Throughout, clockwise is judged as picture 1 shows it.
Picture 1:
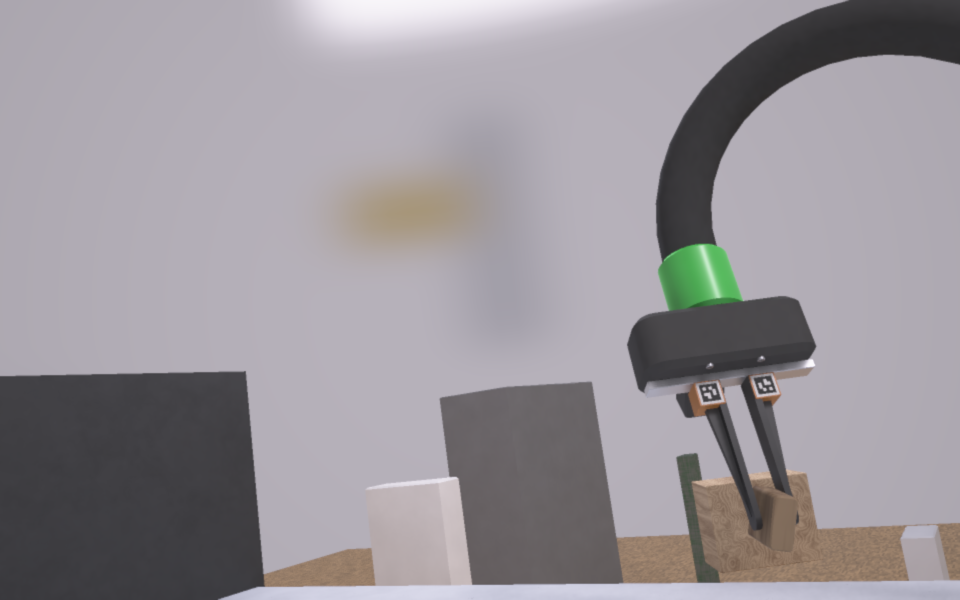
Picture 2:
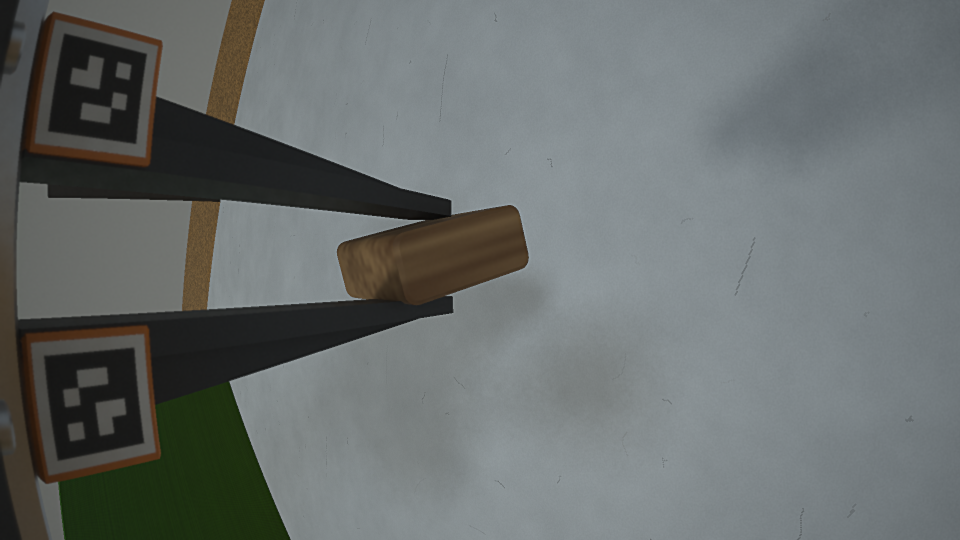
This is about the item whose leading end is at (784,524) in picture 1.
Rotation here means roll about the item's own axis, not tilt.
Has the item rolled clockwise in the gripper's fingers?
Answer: yes

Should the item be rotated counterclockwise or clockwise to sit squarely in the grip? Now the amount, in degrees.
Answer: counterclockwise, 15°
